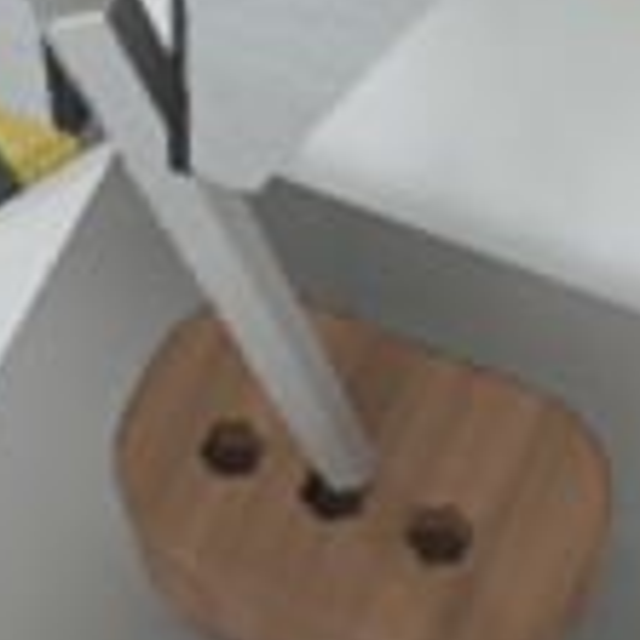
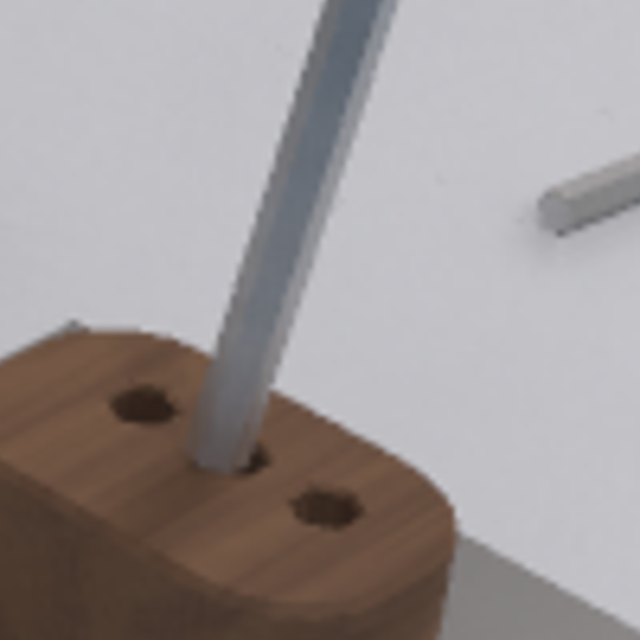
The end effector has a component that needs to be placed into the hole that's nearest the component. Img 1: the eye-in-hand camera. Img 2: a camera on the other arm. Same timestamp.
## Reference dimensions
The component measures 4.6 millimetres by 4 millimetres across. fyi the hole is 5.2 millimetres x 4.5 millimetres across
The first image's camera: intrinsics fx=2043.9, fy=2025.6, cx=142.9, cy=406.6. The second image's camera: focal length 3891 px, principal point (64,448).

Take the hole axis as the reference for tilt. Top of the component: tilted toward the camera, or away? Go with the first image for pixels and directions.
Toward

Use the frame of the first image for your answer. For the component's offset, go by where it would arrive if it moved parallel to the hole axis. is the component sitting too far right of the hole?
yes

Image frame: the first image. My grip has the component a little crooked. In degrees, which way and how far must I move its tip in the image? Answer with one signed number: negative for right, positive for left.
8°

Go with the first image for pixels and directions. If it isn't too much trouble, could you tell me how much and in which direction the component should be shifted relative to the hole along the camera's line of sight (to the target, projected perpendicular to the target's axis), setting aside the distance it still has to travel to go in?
1.8 mm toward the camera

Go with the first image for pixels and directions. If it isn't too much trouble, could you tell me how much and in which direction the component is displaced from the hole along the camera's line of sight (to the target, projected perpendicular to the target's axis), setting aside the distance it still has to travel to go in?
1.8 mm away from the camera
